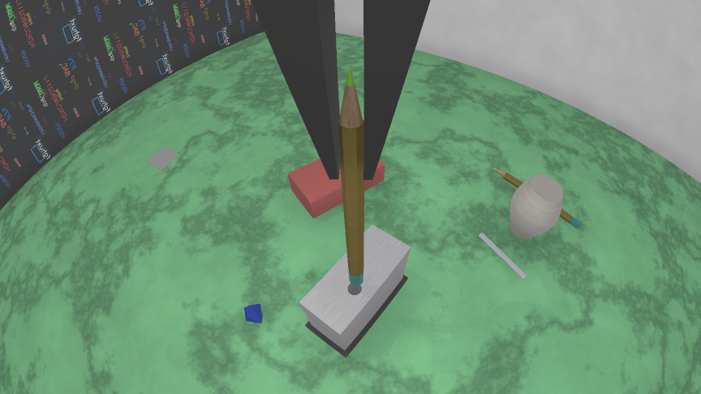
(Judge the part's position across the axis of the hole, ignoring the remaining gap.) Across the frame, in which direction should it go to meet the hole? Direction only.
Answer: left
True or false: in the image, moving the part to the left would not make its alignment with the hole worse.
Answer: True
